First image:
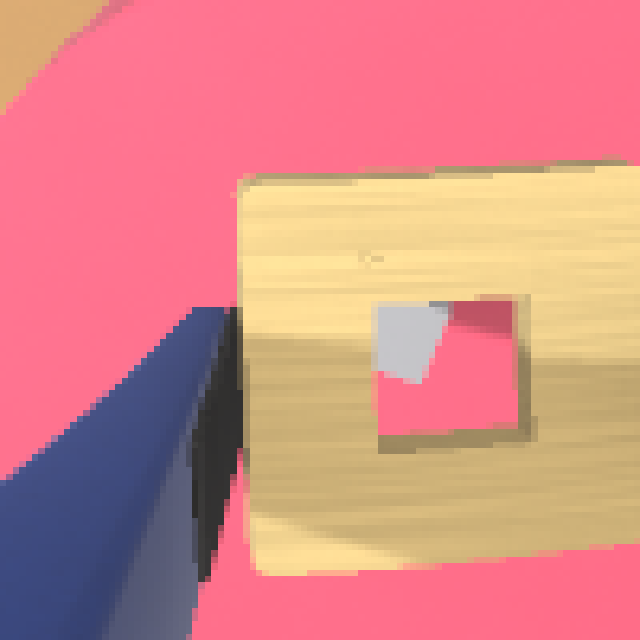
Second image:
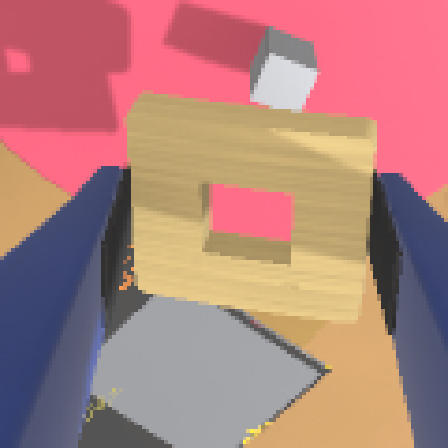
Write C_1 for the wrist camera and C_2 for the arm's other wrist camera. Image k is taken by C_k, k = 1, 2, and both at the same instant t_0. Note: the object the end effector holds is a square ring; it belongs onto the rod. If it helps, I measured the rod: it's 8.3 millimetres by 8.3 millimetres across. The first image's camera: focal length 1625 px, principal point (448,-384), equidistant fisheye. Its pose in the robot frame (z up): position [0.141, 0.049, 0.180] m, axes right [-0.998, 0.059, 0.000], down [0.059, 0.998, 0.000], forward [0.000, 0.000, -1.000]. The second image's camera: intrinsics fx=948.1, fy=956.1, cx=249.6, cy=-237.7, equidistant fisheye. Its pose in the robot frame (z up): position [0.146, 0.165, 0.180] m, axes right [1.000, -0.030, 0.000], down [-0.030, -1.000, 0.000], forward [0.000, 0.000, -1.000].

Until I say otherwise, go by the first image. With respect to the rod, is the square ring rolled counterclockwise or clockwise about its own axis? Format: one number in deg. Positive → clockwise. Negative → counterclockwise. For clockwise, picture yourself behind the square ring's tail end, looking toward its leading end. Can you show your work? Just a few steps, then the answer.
Across its leading end, its midline runs from (240,370) to (632,343)
Matched to the rod, that would run from (250,302) to (621,407)
So it's rolled about 20° counterclockwise
Answer: -20

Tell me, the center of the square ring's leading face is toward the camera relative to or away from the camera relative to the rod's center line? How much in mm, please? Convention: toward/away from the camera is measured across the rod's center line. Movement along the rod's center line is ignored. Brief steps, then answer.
The first image: leading end at (441,359), rod at (393,335)
The second image: leading end at (254,202), rod at (284,85)
Let g be the gap along the axis, d the offset away from the first image's camera, and s the offset to the right in the first image
s ≈ 4.1 mm
In the first image it looks 1.7 mm out along the axis: 0.43 g + 0.9 d - 0.03 s = 1.7
In the second image it looks 15.5 mm out along the axis: 0.33 g - 0.93 d - 0.17 s = 15.5
Solving: g = 23.4 mm, d = -9.1 mm
Answer: toward, 9.1 mm

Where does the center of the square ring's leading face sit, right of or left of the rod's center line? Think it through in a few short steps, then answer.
Leading end at (441,359), rod at (393,335)
Gap along the axis ≈ 23.3 mm
Pushed straight on, it lands at (442,250)
Its miss has a component of 44.5 px right
Scale that way ≈ 10.83 px/mm
Offset = 44.5 / 10.83 = 4.1 mm
Answer: right

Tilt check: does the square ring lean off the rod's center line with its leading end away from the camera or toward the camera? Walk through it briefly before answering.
Leading end at (441,359)
10 mm back along its center line: (468,393)
If it were straight, that would be at (440,418)
The difference has a component of 23.5 px toward the camera
At about 11.76 px/mm, that's 23.5 / 11.76 = 2.0 mm
Its tail end leans asin(2.0 / 10) = 12° that way, so its leading end points away from the camera
Answer: away

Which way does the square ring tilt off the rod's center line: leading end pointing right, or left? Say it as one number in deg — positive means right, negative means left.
-11

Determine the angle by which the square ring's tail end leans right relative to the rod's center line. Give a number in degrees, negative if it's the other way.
11
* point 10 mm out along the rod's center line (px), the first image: (390,382)
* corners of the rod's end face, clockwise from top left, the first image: (367,284), (450,312), (420,385), (337,357)
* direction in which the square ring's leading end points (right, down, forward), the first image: [-0.20, 0.19, 0.96]
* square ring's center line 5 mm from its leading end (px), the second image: (246,224)
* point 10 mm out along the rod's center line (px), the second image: (286,108)
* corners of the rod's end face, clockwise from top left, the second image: (269,53), (319,71), (298,117), (249,99)
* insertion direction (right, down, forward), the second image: [0.00, 0.00, 1.00]
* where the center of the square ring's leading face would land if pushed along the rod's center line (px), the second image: (253,137)
